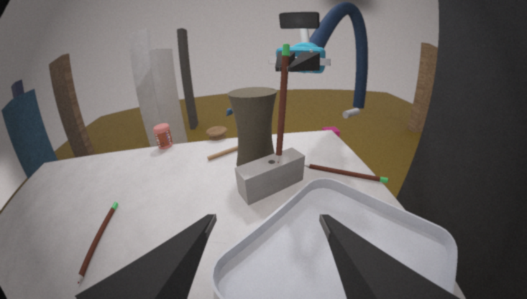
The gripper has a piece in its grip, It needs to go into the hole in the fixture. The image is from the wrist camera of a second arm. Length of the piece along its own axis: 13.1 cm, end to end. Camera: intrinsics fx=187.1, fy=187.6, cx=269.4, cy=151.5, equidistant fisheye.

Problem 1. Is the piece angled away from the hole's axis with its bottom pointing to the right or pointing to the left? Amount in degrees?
4.1° left
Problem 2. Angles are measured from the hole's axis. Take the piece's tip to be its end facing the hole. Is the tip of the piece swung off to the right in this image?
No.
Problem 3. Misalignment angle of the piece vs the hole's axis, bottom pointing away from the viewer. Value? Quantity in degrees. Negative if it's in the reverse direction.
-8.0
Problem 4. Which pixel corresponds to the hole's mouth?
[271, 161]
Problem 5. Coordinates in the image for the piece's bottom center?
[278, 163]
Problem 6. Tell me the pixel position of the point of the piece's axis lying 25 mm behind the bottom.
[279, 143]
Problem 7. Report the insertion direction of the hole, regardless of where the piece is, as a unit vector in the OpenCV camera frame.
[0.02, 0.86, 0.51]
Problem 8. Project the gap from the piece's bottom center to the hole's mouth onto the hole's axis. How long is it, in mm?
0.2 mm
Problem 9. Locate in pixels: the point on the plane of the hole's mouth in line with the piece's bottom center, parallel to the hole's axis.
[278, 163]
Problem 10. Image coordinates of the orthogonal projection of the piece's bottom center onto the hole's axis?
[271, 161]
